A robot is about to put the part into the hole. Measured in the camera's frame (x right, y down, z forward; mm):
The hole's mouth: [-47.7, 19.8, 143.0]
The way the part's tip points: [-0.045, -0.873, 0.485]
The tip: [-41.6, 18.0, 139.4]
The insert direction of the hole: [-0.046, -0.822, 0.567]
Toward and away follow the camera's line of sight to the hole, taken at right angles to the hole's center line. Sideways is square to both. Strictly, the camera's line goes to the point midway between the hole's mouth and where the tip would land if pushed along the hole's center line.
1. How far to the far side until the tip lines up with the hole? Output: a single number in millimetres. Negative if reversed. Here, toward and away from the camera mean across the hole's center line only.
+5.6
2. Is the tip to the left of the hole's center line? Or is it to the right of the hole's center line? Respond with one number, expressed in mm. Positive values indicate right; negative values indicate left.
+4.5
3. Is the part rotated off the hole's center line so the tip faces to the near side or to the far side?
Near side
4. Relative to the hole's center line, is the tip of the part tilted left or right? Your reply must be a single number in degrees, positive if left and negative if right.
+2
